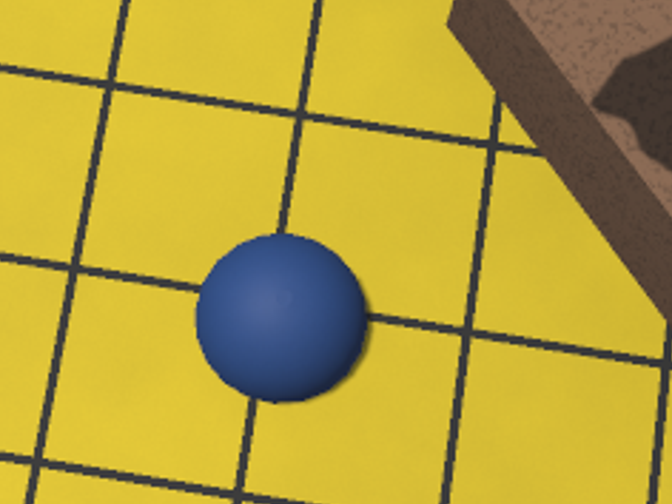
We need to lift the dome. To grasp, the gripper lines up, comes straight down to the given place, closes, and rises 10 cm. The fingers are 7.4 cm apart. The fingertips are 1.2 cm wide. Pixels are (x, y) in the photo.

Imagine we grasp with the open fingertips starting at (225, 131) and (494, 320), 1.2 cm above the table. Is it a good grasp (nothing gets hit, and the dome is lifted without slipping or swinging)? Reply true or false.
false
